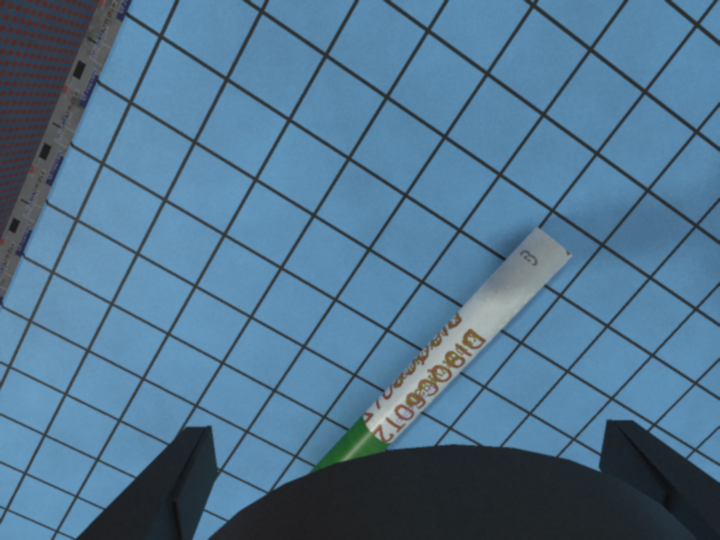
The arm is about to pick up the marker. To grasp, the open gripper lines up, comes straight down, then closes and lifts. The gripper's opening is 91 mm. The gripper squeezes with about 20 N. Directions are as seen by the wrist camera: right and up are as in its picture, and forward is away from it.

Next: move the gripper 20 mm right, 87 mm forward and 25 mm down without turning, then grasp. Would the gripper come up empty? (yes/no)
no

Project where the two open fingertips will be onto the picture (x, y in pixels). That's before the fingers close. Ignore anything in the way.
[325, 432] and [544, 428]

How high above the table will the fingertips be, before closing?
6 mm
